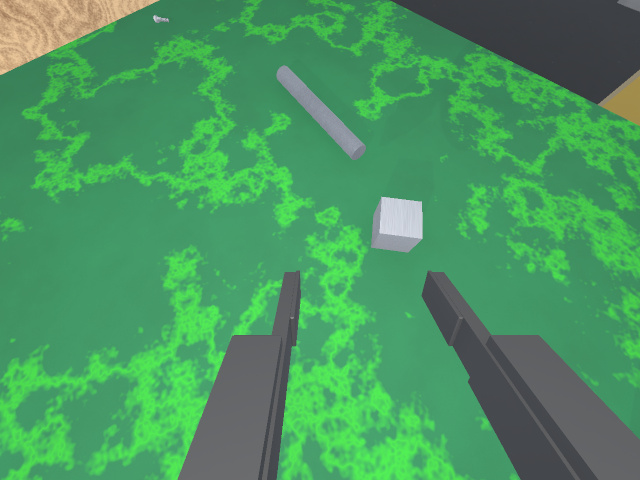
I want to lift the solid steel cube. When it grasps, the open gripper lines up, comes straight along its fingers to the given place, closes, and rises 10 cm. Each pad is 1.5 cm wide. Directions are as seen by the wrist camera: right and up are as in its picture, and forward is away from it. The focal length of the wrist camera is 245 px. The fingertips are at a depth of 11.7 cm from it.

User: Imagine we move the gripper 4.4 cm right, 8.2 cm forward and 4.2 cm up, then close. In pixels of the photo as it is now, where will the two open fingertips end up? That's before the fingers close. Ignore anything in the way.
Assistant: [362, 214] and [435, 214]

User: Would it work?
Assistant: Yes.
